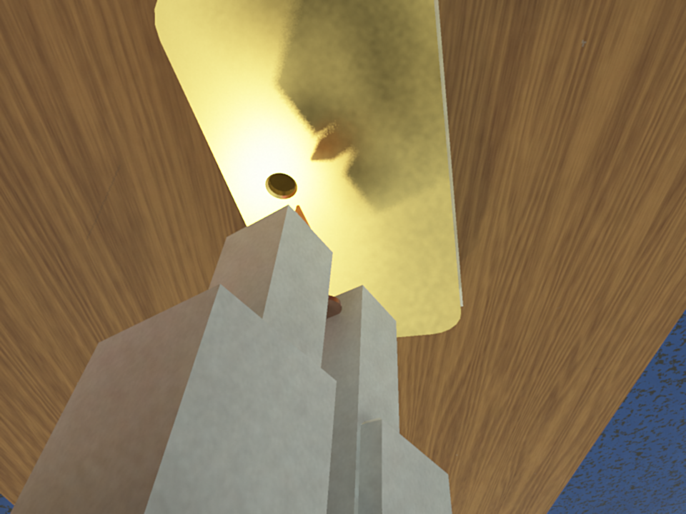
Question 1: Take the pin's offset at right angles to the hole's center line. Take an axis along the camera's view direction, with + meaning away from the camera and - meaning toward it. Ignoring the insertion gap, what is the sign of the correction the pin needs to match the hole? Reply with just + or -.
+
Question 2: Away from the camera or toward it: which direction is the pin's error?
Toward the camera.
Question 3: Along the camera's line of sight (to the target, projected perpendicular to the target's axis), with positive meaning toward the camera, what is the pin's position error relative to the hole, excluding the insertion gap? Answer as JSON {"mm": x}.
{"mm": 3}
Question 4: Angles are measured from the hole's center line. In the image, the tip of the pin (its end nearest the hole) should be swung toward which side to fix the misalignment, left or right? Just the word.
right
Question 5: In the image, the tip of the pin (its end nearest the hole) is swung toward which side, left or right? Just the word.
left
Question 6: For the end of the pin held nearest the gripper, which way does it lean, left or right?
right
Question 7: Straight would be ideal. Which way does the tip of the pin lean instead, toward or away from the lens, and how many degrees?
Toward the lens, 13°
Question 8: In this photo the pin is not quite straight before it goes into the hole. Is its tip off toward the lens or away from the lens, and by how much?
Toward the lens, 13°
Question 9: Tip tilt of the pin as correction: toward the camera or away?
As correction, the tip should be tilted 13° away from the camera.
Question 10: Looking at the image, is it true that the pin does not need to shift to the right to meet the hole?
Yes
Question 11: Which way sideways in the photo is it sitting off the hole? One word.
right
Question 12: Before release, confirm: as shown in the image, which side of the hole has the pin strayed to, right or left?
Right
